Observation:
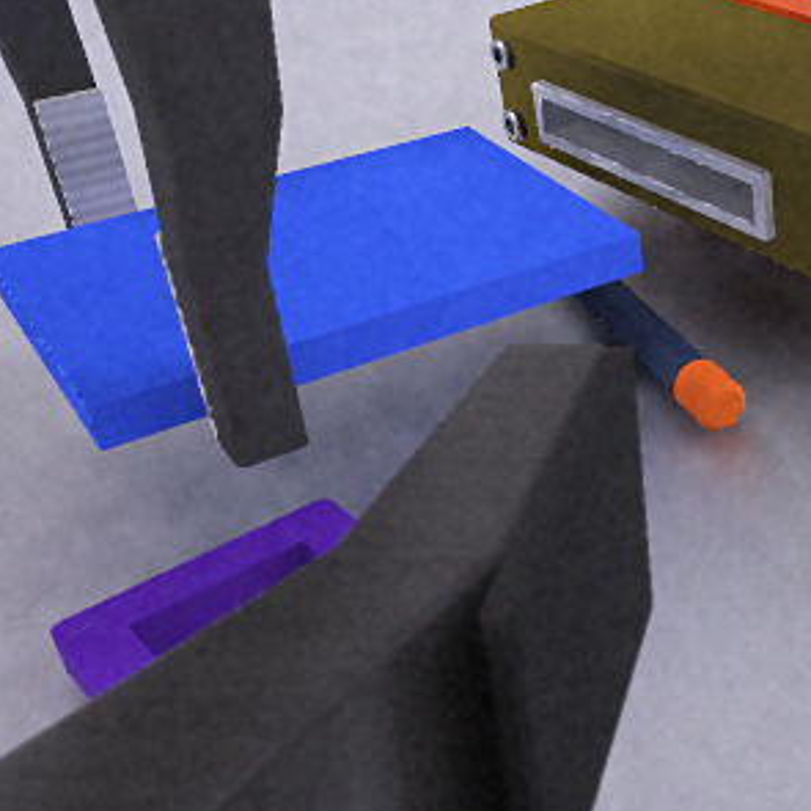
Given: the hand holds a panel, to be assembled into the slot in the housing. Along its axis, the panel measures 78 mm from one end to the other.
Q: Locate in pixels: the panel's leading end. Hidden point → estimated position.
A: (550, 192)
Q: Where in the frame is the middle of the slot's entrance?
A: (640, 157)
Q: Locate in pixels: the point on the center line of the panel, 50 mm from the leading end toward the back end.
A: (241, 283)
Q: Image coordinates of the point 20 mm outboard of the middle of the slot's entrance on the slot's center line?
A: (541, 194)
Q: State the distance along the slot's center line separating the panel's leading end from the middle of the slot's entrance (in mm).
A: 18.4 mm
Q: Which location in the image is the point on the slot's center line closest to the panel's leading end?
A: (549, 191)
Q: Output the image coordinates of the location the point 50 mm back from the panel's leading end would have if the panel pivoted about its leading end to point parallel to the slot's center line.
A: (258, 302)
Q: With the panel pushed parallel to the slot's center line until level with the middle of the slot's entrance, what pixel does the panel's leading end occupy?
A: (640, 158)
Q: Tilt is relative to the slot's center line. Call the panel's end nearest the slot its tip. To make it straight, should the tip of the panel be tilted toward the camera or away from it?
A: The tip should be tilted 5.2° away from the camera.
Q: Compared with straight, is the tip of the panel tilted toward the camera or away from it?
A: The tip is tilted 5.2° toward the camera.
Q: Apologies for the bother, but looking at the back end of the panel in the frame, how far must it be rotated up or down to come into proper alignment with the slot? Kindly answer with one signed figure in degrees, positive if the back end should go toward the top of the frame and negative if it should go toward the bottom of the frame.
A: -3.9°
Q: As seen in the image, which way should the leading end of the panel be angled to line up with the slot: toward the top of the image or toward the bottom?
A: top
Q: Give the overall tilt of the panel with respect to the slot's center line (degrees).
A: 6.5 degrees
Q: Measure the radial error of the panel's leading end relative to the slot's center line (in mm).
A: 0.2 mm
